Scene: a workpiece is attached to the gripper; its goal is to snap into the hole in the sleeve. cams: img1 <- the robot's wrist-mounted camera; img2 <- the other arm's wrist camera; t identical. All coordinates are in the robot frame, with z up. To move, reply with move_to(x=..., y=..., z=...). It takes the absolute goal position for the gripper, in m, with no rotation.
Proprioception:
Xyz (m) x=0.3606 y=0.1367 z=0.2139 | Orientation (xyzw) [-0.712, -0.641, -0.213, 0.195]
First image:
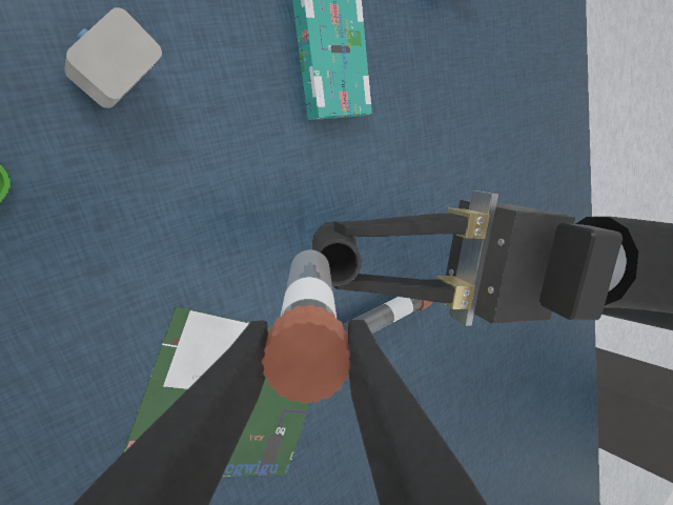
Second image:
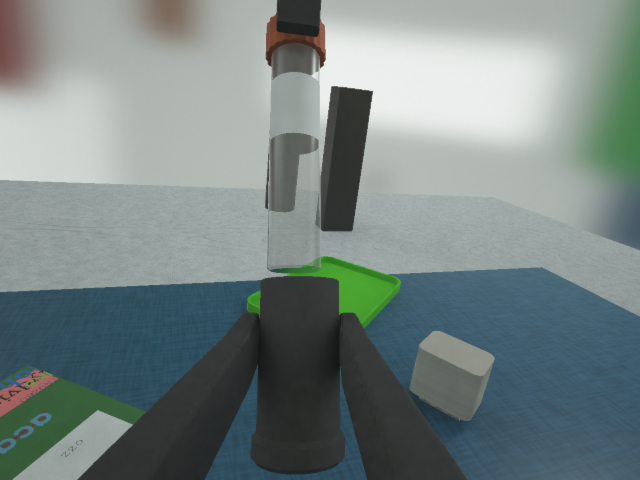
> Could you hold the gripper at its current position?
move_to(x=0.3606, y=0.1367, z=0.2139)
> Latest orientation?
[-0.712, -0.641, -0.213, 0.195]
